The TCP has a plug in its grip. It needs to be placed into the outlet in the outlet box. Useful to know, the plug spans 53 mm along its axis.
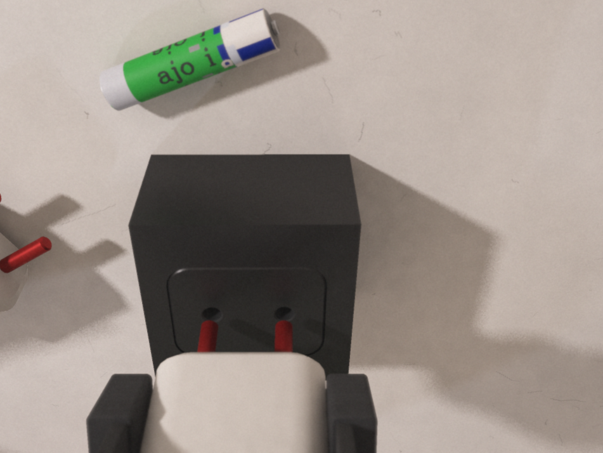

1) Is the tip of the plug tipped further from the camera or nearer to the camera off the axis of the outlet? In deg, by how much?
2.9° nearer

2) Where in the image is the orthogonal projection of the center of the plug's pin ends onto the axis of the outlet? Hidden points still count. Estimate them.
[247, 327]

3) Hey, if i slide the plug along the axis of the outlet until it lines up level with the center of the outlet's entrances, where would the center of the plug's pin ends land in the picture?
[247, 311]

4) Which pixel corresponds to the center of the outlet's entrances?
[248, 314]

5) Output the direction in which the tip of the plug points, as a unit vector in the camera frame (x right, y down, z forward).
[0.00, -0.62, 0.78]

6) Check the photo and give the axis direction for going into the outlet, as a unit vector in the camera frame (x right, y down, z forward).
[-0.02, -0.58, 0.81]

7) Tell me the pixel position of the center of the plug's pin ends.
[247, 324]

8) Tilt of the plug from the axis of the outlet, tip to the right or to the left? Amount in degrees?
0.8° right

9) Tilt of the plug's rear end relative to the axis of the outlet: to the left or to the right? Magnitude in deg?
0.8° left

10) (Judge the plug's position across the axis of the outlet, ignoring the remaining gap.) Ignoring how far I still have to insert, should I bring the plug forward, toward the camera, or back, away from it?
I should bring it back.

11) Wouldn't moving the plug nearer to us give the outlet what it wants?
No

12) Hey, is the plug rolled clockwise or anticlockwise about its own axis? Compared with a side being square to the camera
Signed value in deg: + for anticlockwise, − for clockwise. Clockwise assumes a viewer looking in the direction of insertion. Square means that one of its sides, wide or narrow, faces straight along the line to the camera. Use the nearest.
5.7

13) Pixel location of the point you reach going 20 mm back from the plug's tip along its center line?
[241, 390]
